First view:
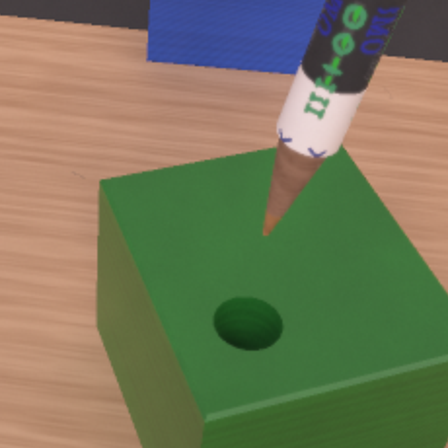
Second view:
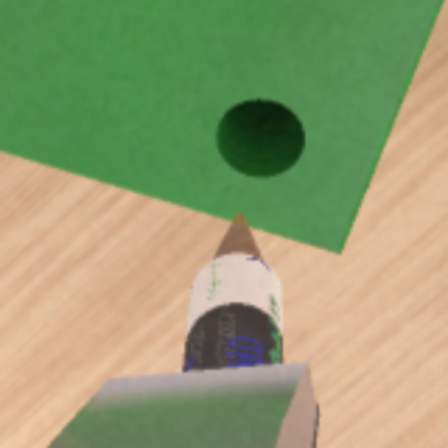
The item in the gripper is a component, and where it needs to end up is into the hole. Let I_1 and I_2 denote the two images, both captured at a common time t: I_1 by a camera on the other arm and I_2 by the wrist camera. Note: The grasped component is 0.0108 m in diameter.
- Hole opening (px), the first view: (248, 322)
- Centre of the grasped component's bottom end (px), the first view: (265, 233)
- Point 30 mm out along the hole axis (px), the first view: (268, 212)
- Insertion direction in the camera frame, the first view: [-0.03, 0.72, 0.70]
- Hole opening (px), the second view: (260, 138)
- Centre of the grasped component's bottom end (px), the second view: (239, 216)
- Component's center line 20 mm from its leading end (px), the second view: (236, 282)
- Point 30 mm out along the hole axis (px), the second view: (238, 247)
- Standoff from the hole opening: 23.8 mm
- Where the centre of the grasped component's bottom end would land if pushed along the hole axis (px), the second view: (257, 133)
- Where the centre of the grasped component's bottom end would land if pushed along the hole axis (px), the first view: (249, 319)
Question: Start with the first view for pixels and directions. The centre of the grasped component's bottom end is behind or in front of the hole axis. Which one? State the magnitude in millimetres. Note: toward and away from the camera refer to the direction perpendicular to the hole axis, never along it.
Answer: Behind, 0.9 mm
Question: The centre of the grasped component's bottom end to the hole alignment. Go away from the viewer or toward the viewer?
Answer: Toward
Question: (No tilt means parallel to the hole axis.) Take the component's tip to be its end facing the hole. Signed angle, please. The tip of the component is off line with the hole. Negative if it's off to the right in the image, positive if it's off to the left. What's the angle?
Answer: 9°
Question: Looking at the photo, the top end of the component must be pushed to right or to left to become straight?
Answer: left
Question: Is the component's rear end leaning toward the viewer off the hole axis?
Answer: No
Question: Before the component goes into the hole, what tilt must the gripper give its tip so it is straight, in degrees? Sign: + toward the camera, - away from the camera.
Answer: -2°
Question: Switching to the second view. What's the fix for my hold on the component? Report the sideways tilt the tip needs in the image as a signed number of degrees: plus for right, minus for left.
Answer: 4°
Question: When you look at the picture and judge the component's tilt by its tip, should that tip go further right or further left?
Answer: The tip should go further right.
